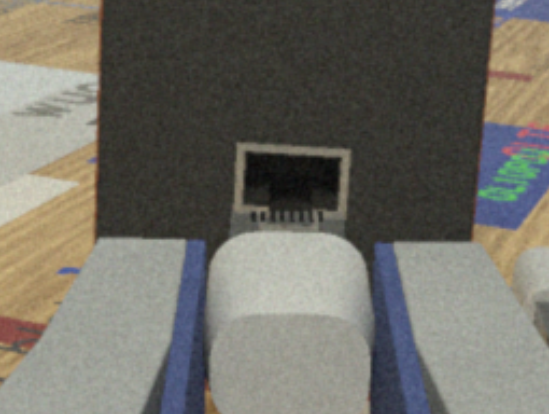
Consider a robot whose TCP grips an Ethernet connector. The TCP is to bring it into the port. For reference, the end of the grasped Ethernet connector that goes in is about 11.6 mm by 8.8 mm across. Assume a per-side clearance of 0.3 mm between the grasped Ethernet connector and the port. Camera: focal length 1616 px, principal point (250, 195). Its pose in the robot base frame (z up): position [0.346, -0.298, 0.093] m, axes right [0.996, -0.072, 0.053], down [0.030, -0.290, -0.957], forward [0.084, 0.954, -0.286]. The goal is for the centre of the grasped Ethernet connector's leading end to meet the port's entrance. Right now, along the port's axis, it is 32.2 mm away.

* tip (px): (286, 240)
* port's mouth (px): (291, 181)
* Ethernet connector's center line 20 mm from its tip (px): (288, 308)
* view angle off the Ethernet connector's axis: 18°
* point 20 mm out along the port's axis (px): (289, 230)
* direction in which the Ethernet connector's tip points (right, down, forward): [0.01, -0.29, 0.96]
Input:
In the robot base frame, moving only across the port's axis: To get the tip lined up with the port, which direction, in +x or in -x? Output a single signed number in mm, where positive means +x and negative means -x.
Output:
0.4
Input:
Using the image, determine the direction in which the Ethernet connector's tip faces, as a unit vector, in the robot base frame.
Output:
[0.08, 1.00, 0.00]
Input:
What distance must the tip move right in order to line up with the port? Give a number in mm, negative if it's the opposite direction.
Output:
0.3
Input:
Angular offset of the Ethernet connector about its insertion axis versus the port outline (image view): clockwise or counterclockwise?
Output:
counterclockwise
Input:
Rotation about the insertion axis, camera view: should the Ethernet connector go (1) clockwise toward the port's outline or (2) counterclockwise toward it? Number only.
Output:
1
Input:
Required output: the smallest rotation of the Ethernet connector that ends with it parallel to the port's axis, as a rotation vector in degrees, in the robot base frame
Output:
[0, 0, -1]
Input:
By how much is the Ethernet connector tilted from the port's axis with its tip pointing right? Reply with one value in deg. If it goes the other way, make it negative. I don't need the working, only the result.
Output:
-1
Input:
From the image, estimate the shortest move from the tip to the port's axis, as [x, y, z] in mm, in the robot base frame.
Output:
[0.4, 0.0, -2.8]
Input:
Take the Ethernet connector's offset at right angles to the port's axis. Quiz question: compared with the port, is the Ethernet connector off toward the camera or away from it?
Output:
Toward it
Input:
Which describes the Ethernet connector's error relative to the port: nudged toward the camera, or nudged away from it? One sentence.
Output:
It's nudged toward the camera.
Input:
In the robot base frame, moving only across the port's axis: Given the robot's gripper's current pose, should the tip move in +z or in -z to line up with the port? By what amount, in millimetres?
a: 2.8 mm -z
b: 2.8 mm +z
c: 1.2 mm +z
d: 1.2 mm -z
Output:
a
